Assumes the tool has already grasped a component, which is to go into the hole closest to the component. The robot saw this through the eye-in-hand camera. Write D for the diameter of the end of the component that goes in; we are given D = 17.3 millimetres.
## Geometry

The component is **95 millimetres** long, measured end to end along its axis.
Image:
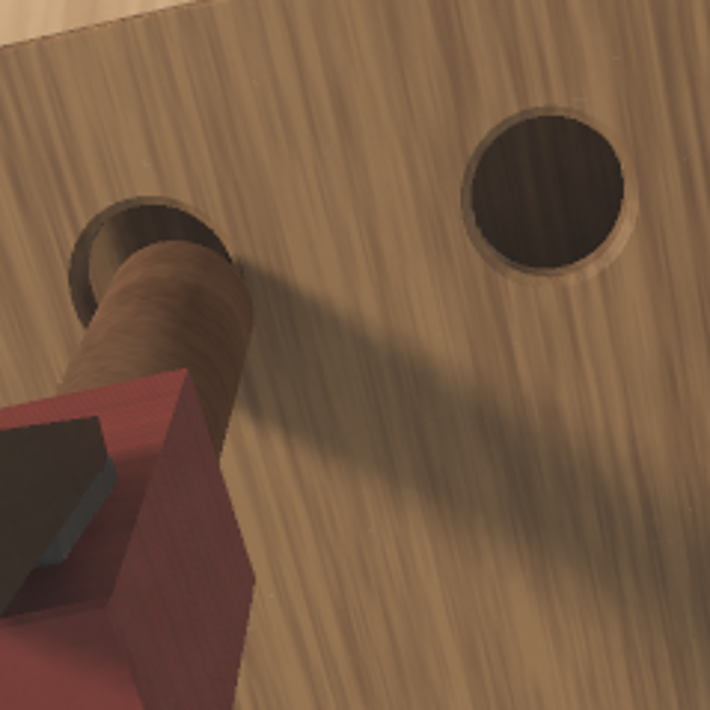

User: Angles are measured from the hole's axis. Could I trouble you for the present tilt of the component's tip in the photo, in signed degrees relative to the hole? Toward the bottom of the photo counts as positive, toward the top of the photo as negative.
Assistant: -6°

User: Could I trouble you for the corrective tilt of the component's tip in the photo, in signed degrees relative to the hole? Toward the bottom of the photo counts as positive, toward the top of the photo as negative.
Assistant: +6°

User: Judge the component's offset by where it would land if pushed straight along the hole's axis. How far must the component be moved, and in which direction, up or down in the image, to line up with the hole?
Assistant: 2.6 mm up

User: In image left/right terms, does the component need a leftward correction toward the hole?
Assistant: Yes

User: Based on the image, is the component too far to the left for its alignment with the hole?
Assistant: No

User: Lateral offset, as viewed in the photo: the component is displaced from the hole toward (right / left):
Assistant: Right
